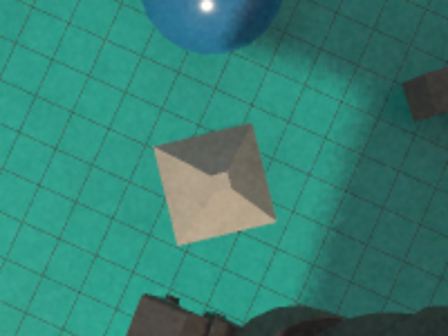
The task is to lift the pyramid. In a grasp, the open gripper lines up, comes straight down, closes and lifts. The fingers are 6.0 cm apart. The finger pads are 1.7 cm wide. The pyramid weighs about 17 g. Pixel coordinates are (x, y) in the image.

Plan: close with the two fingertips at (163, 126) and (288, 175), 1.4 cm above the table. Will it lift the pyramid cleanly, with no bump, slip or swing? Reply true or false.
false
